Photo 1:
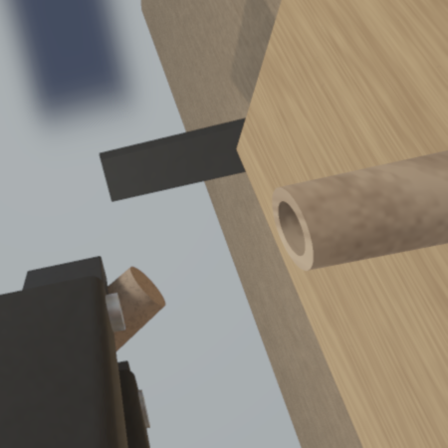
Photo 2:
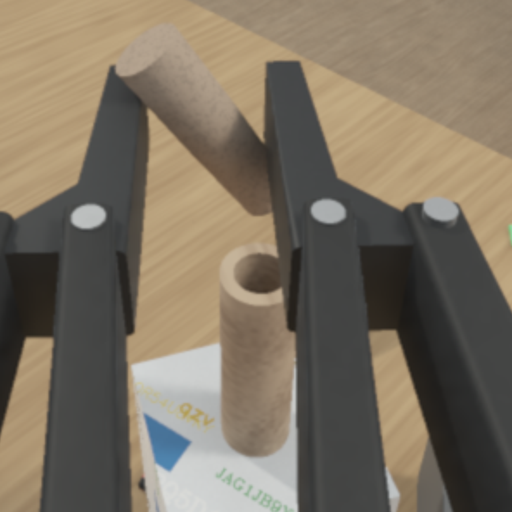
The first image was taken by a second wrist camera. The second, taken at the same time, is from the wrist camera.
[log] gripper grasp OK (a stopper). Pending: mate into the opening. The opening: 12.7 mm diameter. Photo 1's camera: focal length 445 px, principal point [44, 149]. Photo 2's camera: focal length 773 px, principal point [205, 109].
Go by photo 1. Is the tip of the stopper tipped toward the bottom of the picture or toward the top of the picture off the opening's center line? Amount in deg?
28 deg up
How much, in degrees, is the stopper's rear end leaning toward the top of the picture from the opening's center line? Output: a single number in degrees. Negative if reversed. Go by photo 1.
-28
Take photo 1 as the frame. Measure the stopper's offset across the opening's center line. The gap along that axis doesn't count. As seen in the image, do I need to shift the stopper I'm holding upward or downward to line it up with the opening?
upward
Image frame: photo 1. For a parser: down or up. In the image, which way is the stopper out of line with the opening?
down
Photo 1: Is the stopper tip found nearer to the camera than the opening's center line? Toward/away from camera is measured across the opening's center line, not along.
yes
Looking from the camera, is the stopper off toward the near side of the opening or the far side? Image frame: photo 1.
Near side
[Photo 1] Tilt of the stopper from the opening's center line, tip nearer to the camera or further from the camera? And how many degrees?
18 deg nearer
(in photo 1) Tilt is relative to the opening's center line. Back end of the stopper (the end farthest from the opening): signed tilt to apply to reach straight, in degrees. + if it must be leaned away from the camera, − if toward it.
-18°
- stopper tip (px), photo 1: [147, 285]
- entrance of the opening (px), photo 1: [290, 228]
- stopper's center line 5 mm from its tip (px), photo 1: [131, 300]
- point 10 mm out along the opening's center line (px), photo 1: [246, 237]
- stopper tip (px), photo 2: [268, 194]
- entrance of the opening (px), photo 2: [260, 272]
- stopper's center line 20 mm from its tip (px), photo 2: [210, 126]
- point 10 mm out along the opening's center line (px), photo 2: [261, 242]
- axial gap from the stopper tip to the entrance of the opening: 34.9 mm
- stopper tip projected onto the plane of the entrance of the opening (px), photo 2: [263, 312]
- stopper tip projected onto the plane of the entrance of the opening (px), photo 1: [317, 252]
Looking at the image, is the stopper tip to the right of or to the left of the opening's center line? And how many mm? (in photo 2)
1.0 mm right
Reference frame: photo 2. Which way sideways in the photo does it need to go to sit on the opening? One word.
left
